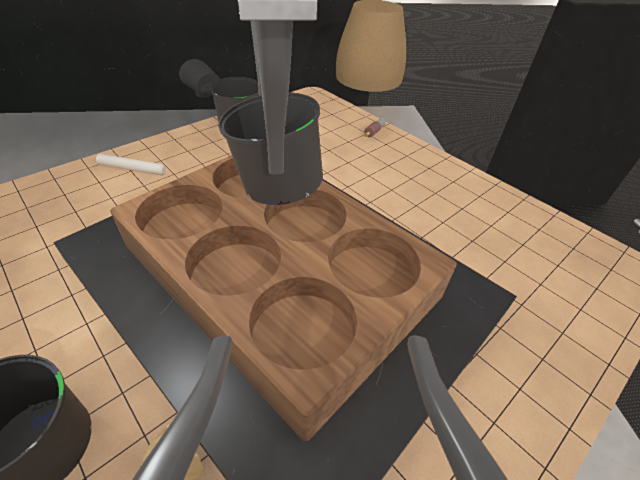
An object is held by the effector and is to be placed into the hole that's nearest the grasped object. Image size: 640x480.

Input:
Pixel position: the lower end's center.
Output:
(283, 179)
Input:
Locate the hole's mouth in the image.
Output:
(305, 212)
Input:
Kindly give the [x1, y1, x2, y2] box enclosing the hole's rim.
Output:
[264, 188, 346, 241]
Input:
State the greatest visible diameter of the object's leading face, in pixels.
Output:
79 px
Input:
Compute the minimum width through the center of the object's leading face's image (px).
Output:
45 px
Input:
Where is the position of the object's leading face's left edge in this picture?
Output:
(244, 185)
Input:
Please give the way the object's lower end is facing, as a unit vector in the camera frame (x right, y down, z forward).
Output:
[0.12, 0.71, 0.69]
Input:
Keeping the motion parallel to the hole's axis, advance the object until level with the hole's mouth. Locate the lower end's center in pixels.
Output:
(284, 215)
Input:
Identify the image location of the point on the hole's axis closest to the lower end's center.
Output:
(306, 178)
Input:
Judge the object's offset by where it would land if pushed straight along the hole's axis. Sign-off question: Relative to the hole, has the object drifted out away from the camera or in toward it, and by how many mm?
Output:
In toward the camera, 2.2 mm
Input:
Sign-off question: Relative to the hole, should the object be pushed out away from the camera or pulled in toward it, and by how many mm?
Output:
Out away from the camera, 2.2 mm
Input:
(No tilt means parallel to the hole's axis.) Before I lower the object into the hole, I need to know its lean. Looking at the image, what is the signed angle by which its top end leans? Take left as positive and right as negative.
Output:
9°
